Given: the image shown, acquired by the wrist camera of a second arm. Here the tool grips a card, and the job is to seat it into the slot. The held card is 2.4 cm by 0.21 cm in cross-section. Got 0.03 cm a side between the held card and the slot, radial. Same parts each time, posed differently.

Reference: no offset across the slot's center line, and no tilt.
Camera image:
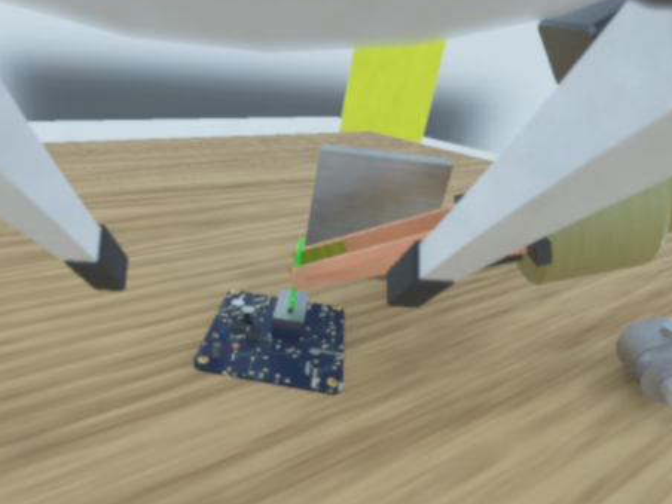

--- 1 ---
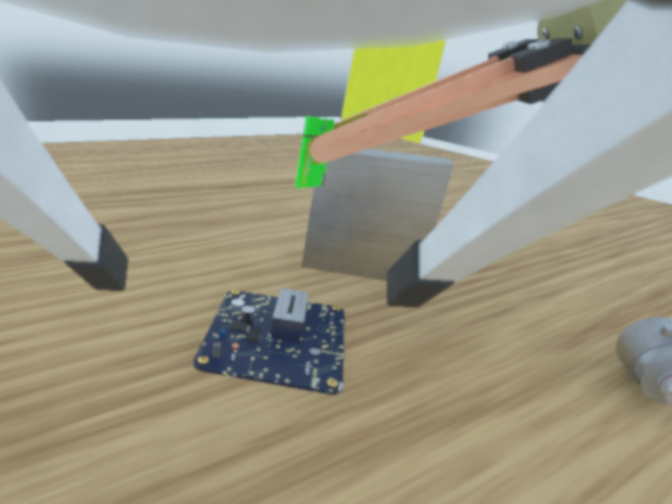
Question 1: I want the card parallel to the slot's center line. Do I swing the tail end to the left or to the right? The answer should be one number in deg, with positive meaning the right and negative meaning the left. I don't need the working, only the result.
-1
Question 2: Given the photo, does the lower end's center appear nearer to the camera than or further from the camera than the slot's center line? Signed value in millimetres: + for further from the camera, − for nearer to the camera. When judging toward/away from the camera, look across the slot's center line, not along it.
-2.0
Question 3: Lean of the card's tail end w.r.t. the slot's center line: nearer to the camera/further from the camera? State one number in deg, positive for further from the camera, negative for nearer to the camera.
6
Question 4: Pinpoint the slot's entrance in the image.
(291, 304)
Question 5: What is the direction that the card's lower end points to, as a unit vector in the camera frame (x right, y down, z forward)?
[-0.10, 0.91, 0.41]

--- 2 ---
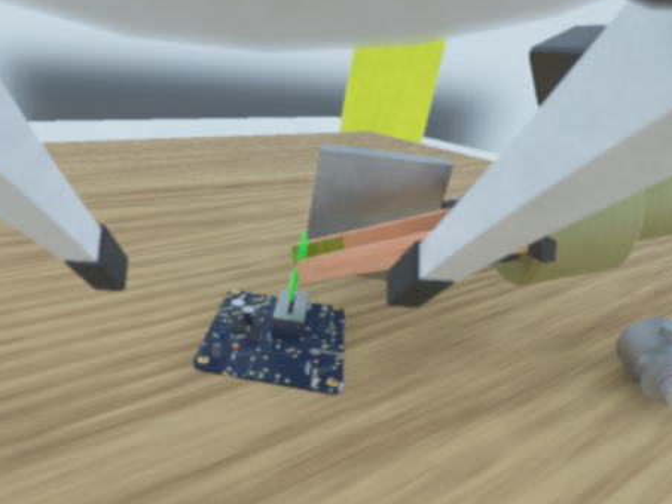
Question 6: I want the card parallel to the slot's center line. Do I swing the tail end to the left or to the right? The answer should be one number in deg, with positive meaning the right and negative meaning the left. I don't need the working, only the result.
-6
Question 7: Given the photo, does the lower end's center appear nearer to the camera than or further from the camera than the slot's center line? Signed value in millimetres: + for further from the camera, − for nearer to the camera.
0.9
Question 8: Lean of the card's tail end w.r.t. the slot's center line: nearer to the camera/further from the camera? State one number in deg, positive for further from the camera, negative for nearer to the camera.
5
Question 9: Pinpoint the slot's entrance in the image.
(291, 304)
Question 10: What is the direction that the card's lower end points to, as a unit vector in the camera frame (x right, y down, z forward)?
[-0.19, 0.88, 0.44]

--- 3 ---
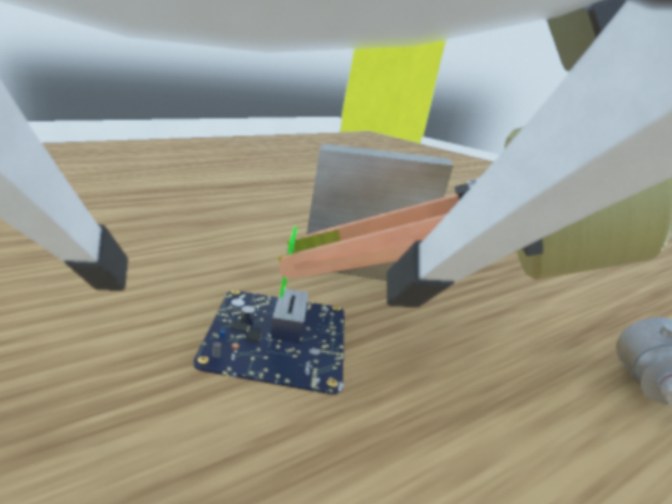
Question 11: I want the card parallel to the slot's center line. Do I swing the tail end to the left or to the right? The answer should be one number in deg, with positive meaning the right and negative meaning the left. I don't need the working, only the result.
-2
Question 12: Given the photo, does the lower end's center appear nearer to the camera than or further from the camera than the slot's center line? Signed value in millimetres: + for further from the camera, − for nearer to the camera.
-1.7
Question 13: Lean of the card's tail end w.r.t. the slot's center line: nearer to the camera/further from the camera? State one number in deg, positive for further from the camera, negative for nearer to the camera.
-3
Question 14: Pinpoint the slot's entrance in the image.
(291, 304)
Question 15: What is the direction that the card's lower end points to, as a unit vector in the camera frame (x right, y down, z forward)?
[-0.11, 0.83, 0.55]

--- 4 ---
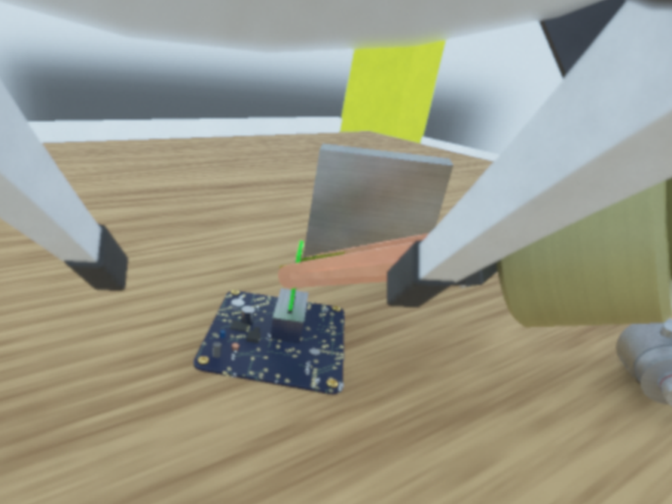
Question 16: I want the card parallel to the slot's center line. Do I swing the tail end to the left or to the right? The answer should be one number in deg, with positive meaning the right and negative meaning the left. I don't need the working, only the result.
0
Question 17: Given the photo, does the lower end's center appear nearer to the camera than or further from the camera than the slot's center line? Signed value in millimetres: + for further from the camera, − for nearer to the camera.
0.0
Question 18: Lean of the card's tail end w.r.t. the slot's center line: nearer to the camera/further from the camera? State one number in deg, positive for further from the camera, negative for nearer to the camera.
0
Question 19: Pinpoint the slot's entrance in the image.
(291, 304)
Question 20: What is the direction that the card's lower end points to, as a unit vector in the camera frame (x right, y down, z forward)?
[-0.07, 0.86, 0.50]

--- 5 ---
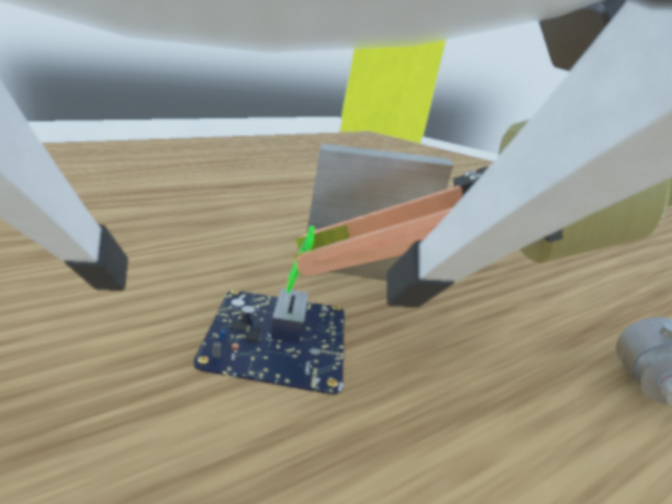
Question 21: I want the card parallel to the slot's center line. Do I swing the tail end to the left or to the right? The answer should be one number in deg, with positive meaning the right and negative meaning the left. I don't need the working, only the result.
-15
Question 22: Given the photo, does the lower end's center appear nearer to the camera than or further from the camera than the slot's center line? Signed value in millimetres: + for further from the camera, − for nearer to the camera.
3.4
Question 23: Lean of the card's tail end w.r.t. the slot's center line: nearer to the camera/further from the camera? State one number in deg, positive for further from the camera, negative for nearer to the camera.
-2
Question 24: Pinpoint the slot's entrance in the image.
(291, 304)
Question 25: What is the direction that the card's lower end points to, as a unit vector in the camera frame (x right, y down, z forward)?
[-0.31, 0.78, 0.54]

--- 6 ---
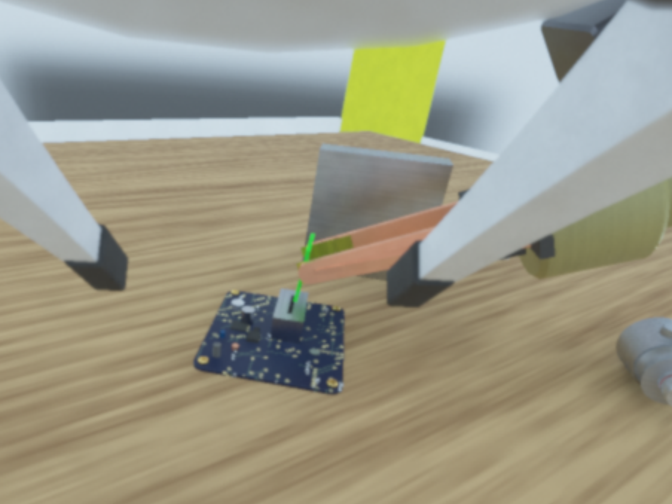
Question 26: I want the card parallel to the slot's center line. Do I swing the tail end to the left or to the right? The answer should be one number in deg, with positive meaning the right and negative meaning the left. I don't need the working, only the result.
-5
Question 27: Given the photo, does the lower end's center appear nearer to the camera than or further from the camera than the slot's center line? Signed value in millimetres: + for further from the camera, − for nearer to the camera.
10.1
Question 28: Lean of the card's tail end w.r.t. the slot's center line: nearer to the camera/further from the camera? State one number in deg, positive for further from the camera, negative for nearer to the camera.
-5
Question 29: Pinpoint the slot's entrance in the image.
(291, 304)
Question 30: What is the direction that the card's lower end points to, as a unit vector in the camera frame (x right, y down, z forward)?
[-0.14, 0.81, 0.58]

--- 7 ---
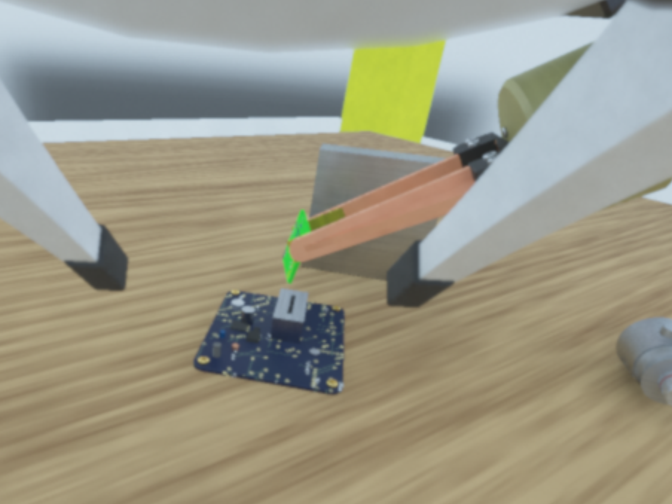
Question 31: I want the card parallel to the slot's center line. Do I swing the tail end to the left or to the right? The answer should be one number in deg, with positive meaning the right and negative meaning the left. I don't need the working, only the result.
-12
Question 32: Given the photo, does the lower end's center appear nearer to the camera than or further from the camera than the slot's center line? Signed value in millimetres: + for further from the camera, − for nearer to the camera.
3.0
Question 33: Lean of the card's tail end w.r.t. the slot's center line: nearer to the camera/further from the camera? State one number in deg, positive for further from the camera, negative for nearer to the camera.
-11
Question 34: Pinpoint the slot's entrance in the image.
(291, 304)
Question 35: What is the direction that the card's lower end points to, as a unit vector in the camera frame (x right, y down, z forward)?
[-0.24, 0.71, 0.66]
